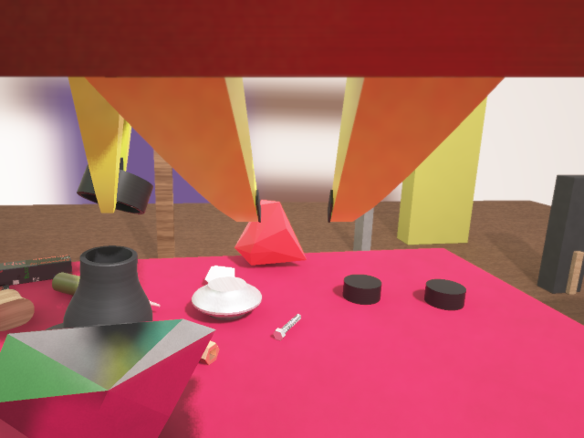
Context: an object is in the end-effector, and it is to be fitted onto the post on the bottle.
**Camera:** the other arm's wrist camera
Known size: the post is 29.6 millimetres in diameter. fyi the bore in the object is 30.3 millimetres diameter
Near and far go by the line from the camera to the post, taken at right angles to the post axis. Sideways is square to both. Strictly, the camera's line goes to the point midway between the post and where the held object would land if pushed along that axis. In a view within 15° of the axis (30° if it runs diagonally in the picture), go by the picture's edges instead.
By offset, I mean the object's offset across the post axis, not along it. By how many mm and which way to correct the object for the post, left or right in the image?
1.0 mm left

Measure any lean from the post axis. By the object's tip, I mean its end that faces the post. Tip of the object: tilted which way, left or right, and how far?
18° to the left

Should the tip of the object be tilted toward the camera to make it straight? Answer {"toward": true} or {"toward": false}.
{"toward": false}

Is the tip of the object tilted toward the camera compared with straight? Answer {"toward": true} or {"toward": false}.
{"toward": true}
